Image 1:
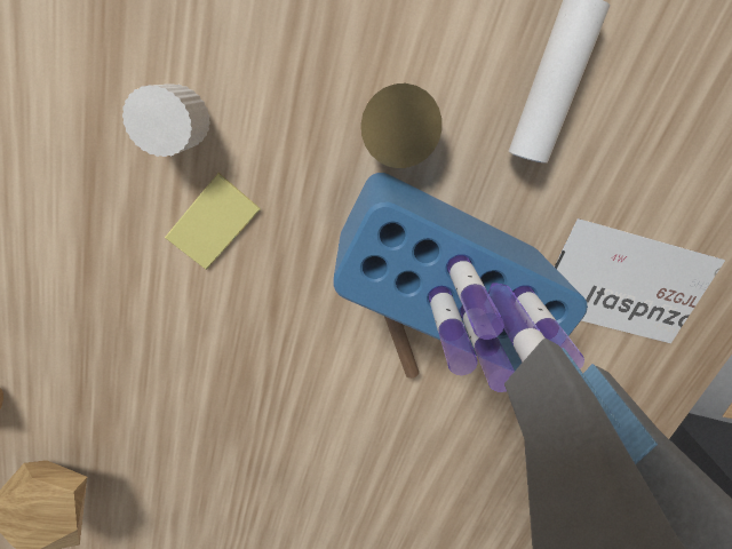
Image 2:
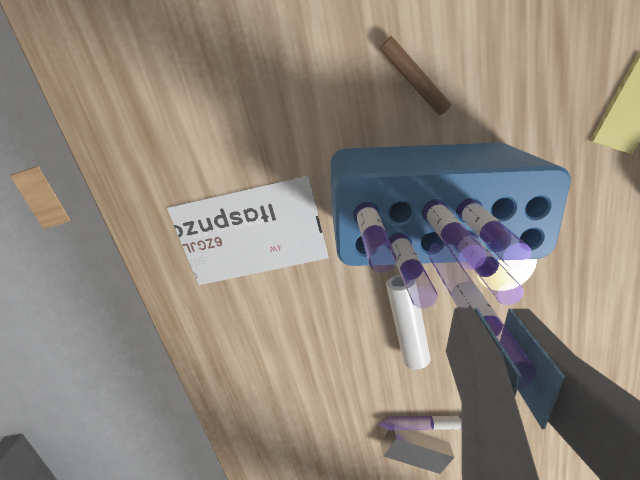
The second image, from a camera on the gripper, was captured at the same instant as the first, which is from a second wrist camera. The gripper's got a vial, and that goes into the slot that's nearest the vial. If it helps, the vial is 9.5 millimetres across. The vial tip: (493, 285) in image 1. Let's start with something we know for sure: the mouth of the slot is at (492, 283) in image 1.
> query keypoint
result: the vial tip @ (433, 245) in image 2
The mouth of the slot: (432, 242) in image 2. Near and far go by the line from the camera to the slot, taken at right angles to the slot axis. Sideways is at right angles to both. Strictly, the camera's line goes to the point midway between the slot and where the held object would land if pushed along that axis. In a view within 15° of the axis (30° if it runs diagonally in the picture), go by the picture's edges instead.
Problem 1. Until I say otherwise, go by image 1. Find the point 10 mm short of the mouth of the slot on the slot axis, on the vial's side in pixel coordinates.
(499, 294)
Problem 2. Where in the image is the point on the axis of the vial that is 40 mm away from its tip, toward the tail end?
(527, 339)
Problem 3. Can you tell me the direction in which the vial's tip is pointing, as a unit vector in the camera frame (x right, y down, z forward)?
[-0.01, -0.41, 0.91]
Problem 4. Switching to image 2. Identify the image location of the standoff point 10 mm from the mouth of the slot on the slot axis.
(438, 252)
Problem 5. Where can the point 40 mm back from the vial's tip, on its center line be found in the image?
(463, 291)
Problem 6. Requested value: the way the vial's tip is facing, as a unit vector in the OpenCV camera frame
[-0.01, -0.41, 0.91]
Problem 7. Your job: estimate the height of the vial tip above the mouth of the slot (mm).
2.2 mm
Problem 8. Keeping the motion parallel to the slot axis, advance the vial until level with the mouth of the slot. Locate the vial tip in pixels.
(432, 243)
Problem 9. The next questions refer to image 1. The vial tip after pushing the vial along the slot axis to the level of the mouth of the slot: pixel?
(492, 283)
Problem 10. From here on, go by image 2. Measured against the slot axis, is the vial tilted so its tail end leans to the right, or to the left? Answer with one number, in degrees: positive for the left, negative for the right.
0
